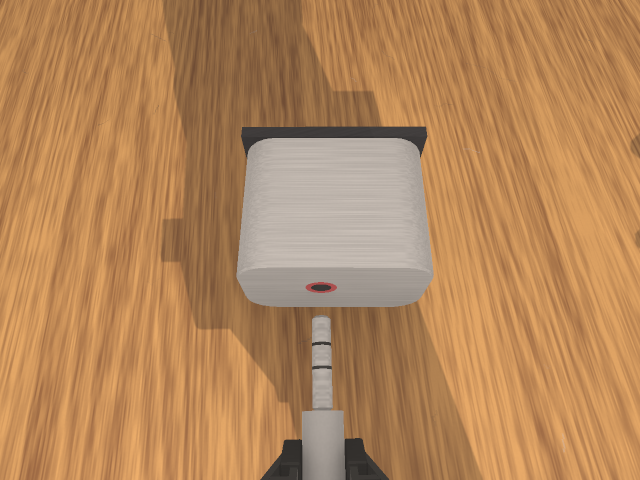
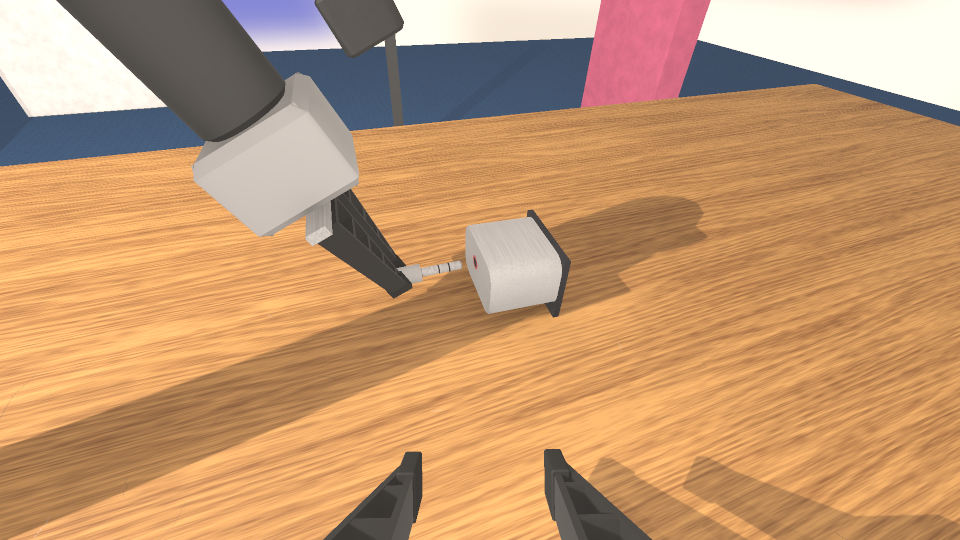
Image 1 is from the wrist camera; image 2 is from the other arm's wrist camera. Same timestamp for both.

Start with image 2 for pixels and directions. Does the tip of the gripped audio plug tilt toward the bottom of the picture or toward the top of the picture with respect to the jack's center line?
Up
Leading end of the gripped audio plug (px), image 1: (321, 316)
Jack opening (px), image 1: (321, 287)
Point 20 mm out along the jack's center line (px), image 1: (320, 344)
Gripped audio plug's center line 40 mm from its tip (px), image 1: (323, 446)
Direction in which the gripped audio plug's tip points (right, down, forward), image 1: [-0.02, -0.91, 0.41]
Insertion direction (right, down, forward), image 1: [0.00, -0.90, 0.44]
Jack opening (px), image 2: (475, 262)
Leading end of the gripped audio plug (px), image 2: (461, 264)
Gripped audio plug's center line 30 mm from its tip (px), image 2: (420, 272)
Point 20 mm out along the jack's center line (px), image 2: (448, 266)
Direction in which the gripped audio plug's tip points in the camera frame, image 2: [0.95, -0.20, 0.23]
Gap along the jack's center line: 10 mm
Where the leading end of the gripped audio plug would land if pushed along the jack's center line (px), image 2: (475, 262)
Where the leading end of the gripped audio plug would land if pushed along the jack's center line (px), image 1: (321, 287)

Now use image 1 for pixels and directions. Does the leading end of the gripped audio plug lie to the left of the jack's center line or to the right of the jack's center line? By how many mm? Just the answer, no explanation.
0 mm
